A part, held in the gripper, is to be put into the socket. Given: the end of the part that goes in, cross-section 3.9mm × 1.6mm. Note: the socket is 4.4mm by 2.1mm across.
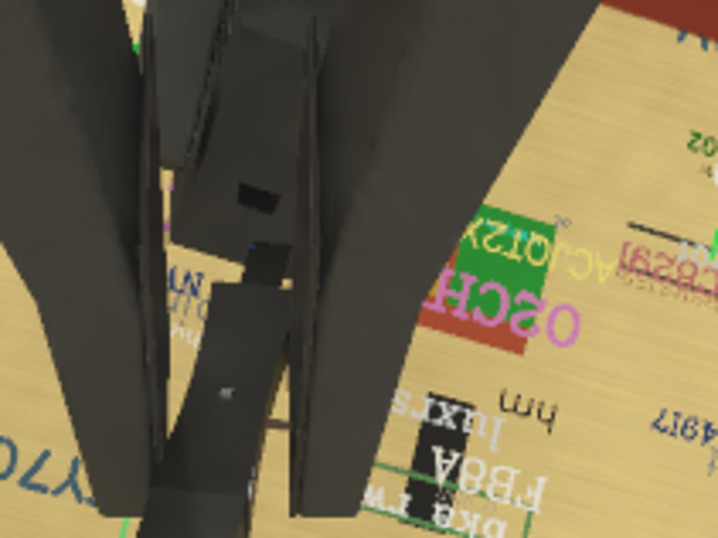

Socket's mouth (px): x=258, y=199
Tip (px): x=271, y=250
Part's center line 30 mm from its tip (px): x=216, y=449
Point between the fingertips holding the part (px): x=228, y=420
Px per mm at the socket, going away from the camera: 10.0
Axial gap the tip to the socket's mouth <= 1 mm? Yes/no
No
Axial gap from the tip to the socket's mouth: 9.3 mm
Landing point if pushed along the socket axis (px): x=270, y=206
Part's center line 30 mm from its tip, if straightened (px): x=277, y=424
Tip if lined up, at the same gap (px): x=259, y=244
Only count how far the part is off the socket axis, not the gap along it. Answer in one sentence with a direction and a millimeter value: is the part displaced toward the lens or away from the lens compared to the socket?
It is displaced 0.7 mm away from the lens.
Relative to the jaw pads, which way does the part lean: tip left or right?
Right
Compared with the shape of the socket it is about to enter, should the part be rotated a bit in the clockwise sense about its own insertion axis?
Yes
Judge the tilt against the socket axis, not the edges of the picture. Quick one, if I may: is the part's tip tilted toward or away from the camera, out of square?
Toward
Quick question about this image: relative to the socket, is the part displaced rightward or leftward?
It's displaced rightward.
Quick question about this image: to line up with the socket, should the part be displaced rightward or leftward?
It should be displaced leftward.
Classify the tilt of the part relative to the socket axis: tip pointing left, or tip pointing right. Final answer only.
Right
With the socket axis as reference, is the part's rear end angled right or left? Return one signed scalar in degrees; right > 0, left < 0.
-10
